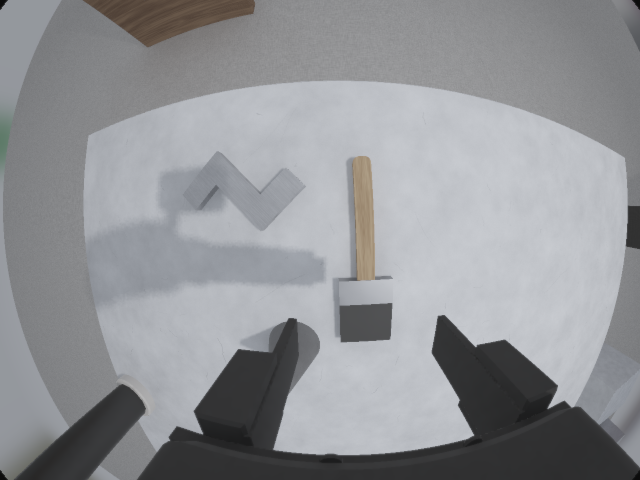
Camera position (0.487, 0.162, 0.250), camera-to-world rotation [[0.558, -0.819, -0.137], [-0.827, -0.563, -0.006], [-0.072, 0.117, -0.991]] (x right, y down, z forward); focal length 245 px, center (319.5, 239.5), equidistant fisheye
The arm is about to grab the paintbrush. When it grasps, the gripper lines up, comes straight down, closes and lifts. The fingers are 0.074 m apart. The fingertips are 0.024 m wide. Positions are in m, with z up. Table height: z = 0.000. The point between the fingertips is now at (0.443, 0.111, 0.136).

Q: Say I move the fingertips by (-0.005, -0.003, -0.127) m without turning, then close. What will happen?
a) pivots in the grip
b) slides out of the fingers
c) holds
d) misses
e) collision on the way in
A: e

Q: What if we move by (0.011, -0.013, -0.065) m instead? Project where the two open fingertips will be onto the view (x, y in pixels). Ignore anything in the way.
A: (333, 295) and (425, 293)

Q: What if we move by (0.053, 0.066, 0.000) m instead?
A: (245, 180) and (399, 178)
